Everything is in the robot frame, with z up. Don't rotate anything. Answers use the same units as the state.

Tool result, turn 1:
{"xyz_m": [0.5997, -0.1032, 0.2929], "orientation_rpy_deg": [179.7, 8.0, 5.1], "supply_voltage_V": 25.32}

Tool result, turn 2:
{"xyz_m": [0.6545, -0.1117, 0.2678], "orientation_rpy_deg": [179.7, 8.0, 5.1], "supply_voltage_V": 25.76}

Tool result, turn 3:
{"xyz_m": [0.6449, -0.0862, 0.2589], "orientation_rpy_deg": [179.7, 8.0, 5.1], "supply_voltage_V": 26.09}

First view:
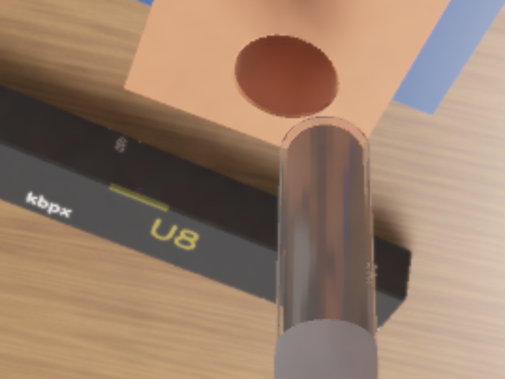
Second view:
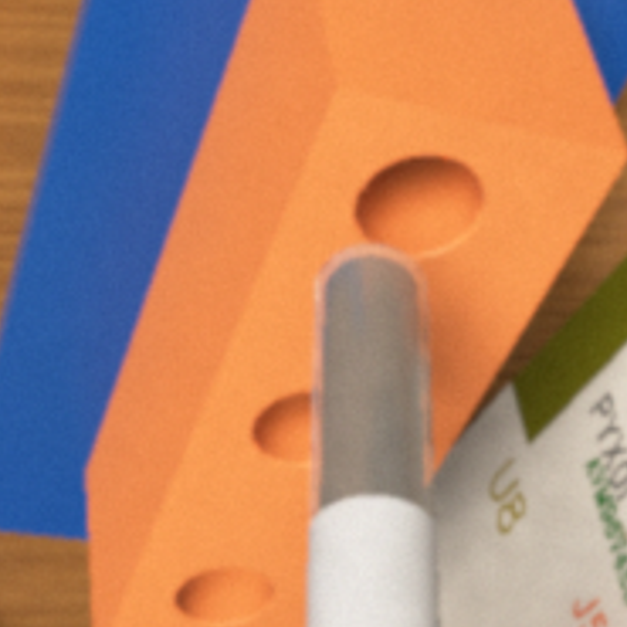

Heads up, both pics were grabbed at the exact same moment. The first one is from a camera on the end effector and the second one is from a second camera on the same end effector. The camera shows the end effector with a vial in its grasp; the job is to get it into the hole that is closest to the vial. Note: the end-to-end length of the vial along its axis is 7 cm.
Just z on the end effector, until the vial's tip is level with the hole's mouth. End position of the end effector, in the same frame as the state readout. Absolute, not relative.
[0.6449, -0.0862, 0.2471]
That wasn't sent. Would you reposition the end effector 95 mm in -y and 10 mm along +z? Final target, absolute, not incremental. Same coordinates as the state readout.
[0.6449, -0.1812, 0.2689]
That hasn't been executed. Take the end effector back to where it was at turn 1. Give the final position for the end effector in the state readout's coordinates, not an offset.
[0.5997, -0.1032, 0.2929]
